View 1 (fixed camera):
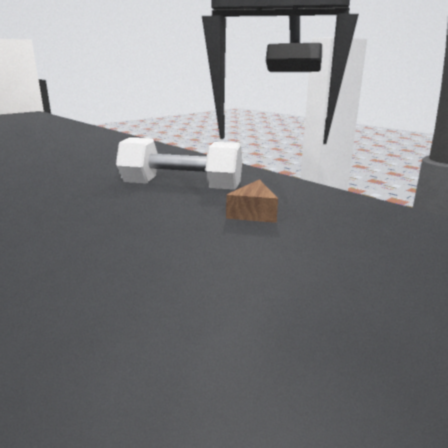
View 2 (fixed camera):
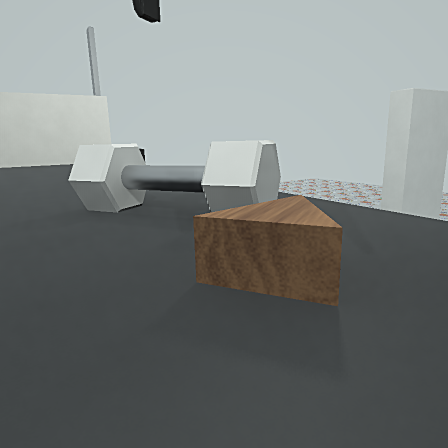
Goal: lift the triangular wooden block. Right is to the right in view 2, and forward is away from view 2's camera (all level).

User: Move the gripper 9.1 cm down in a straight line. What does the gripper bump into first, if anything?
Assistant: Nothing
